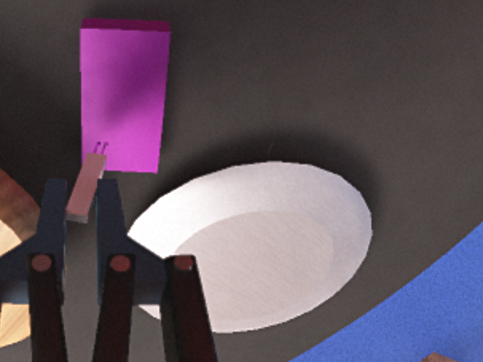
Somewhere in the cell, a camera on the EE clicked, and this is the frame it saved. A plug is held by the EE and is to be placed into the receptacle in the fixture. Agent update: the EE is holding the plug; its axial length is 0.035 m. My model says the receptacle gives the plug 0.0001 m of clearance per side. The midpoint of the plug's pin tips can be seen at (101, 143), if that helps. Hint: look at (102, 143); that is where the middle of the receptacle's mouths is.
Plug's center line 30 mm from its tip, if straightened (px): (93, 207)
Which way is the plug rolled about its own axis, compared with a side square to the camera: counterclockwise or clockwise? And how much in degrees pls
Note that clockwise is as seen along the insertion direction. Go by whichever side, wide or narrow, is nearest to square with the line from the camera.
Can't tell exactly from this view: somewhere between 4° clockwise and 43° counterclockwise. I'd look again from closer, or from another side.
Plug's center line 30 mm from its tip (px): (80, 206)
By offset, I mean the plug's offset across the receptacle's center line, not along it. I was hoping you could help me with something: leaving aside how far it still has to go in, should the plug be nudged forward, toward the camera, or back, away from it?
back
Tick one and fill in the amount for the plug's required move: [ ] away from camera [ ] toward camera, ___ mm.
Away from camera, 3.1 mm
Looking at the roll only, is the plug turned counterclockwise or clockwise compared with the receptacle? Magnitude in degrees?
Can't tell exactly from this view: probably between 34° clockwise and 13° counterclockwise. A closer look or another angle would help.
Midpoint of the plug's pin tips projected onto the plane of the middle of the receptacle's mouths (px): (102, 136)
